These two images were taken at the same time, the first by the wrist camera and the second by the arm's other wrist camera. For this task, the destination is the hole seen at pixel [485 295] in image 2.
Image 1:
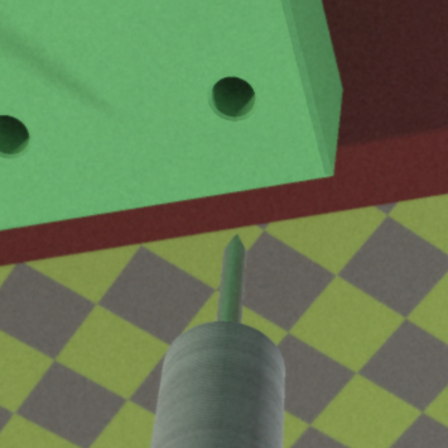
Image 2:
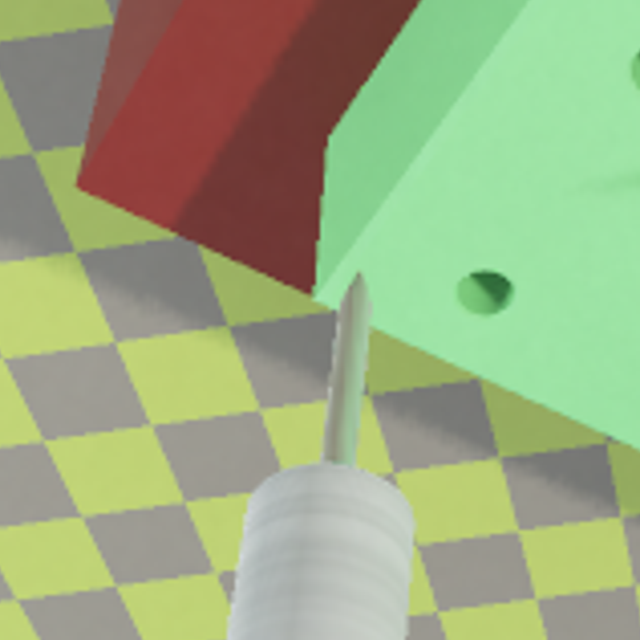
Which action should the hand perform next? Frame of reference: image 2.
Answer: Tilt the grasped probe's rear end 2° right and 3° towards the camera, pivoting on its tip. Move the grasped probe 10 mm right and 8 mm away from the camera. Then slide it straight in.
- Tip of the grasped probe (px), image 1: (236, 235)
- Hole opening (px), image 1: (232, 98)
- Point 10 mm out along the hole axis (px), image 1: (221, 142)
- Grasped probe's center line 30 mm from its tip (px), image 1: (220, 411)
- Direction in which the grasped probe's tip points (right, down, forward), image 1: [-0.10, -0.55, 0.83]
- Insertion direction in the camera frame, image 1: [-0.03, -0.56, 0.83]
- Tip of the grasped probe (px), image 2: (360, 272)
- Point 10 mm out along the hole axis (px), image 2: (486, 380)
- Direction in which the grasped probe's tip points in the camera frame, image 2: [-0.01, -0.74, 0.67]
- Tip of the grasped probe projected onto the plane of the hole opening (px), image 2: (363, 213)
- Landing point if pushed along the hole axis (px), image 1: (243, 202)
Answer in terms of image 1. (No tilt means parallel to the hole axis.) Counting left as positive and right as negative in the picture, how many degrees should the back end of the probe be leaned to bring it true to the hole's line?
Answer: 3°
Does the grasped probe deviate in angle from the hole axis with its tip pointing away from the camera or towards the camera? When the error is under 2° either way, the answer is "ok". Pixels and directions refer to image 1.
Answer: ok
